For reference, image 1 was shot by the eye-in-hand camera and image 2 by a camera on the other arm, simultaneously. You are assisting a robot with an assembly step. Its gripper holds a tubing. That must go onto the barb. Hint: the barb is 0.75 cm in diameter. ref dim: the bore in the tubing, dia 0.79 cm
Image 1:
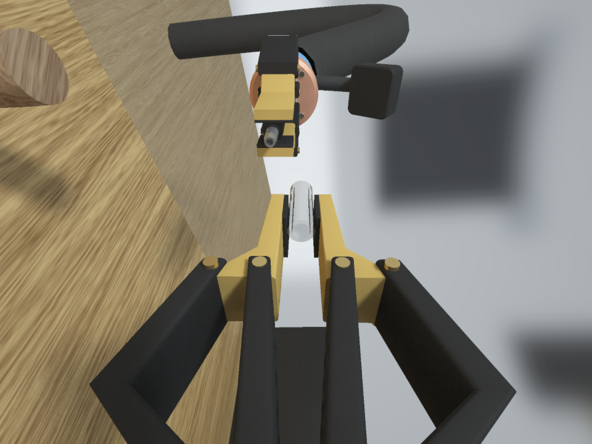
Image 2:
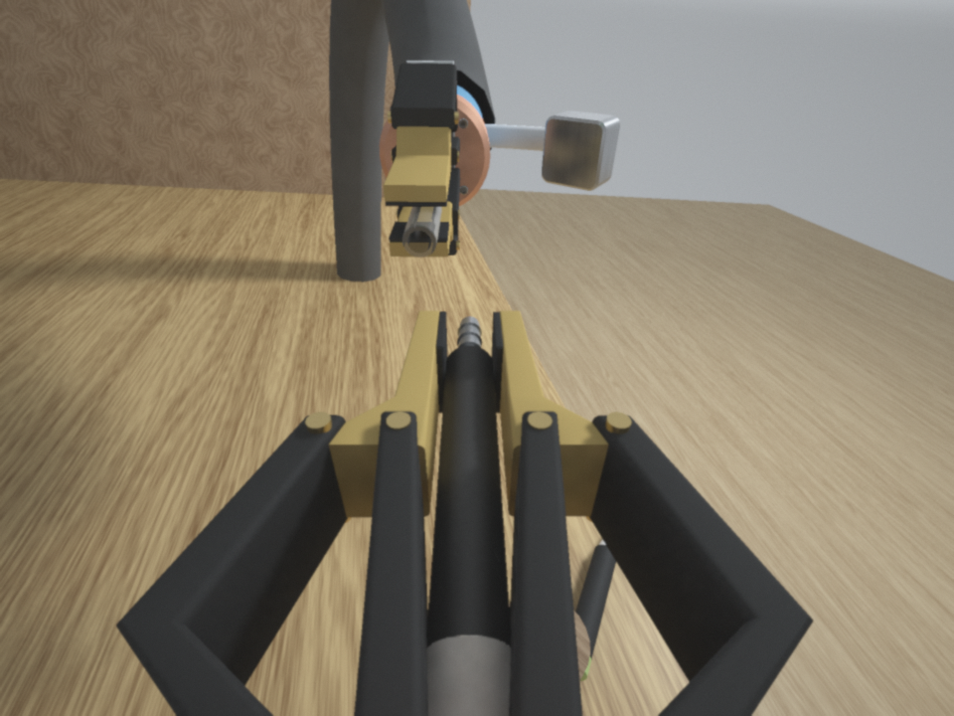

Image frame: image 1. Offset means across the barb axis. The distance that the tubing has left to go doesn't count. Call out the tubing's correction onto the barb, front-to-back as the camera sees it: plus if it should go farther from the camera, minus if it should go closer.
-14 mm
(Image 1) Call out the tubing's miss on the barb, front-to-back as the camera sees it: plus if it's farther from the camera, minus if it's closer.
+14 mm
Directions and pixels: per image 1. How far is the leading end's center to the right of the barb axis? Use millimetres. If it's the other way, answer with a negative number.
20
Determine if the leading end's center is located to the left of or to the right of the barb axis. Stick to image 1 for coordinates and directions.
right
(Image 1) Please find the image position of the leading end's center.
[301, 190]
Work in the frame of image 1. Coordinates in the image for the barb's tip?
[269, 142]
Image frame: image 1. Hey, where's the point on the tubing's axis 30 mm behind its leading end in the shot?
[301, 224]
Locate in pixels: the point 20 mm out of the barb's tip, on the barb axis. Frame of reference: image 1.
[265, 156]
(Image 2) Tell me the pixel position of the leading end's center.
[419, 242]
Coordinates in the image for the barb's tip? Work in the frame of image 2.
[469, 324]
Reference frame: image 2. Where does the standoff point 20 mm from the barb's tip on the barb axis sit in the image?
[469, 294]
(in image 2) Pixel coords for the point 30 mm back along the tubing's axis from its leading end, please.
[426, 212]
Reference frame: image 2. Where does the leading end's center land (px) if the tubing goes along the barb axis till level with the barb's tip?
[412, 272]
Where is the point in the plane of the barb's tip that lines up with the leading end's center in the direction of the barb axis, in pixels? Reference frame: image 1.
[301, 170]
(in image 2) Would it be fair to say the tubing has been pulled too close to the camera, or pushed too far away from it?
pulled
